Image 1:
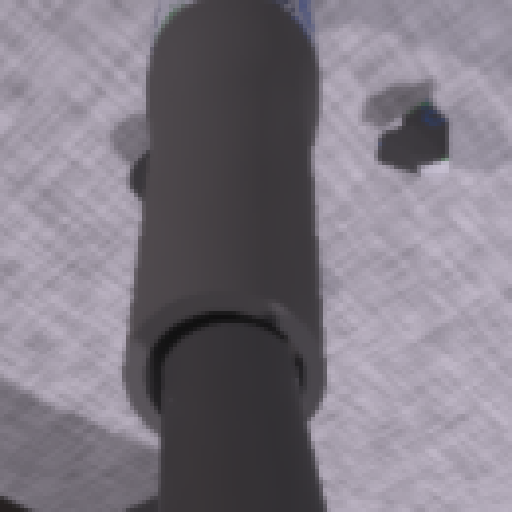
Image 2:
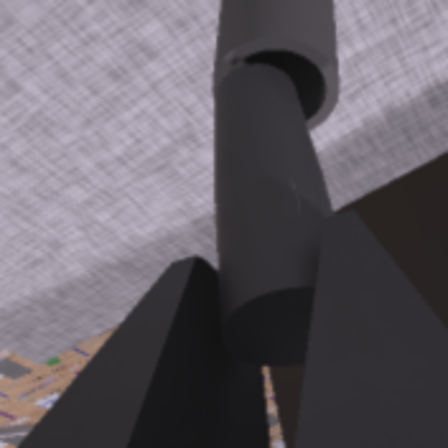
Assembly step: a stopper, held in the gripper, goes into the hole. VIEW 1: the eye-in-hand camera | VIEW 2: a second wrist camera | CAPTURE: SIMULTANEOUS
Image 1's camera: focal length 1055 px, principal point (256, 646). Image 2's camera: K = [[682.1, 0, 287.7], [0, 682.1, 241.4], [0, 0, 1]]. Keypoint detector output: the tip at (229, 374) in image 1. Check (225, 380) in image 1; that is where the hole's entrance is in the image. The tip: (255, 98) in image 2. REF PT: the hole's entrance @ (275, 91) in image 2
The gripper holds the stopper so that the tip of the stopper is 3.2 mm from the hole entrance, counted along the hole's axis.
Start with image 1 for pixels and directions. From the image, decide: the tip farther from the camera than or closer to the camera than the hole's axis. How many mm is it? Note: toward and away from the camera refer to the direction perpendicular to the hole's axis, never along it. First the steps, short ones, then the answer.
Image 1: tip at (229, 374), hole at (225, 380)
Image 2: tip at (255, 98), hole at (275, 91)
Let g be the gap along the axis, d the offset away from image 1's camera, and s the offset to the right in image 1
s ≈ 0.4 mm
In image 1 it looks -0.6 mm out along the axis: 0.62 g + 0.79 d = -0.6
In image 2 it looks -3.1 mm across the axis (right is positive): 0.97 d + 0.23 s = -3.1
Solving: g = 3.2 mm, d = -3.3 mm
Answer: 3.3 mm closer
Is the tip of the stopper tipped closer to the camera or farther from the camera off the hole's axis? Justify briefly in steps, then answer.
Tip at (229, 374)
10 mm back along its center line: (236, 454)
If it were straight, that would be at (227, 445)
The difference has a component of 9.5 px farther from the camera
At about 8.46 px/mm, that's 9.5 / 8.46 = 1.1 mm
Its back end leans asin(1.1 / 10) = 6° that way, so its tip points closer to the camera
Answer: closer
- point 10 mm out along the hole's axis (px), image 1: (223, 448)
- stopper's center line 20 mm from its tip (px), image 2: (269, 190)
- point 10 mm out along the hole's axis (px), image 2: (275, 135)
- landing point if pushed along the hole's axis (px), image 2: (256, 85)
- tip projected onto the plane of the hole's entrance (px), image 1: (230, 353)
